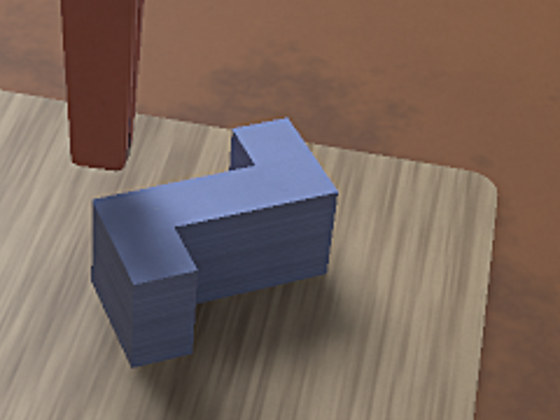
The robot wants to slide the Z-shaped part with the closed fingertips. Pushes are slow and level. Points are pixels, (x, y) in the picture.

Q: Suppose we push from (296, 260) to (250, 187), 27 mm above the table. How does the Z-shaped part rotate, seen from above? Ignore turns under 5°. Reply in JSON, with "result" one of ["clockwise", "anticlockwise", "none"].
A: {"result": "anticlockwise"}

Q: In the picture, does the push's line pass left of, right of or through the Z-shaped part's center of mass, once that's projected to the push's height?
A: Right of it

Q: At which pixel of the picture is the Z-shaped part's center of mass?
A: (212, 237)
